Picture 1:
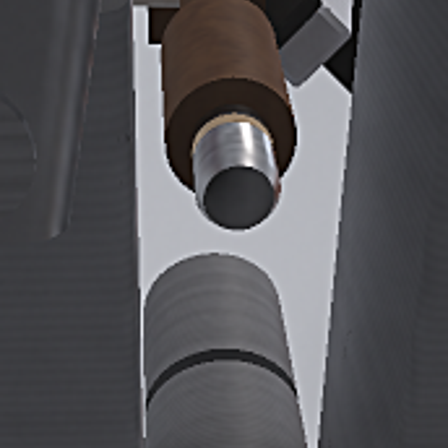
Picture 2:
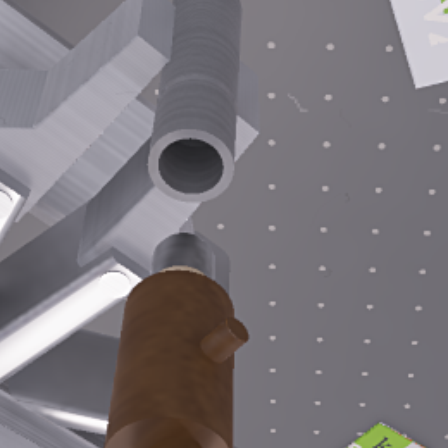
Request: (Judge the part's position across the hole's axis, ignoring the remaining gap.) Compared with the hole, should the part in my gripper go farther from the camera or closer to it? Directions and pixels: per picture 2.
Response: It should go closer to the camera.
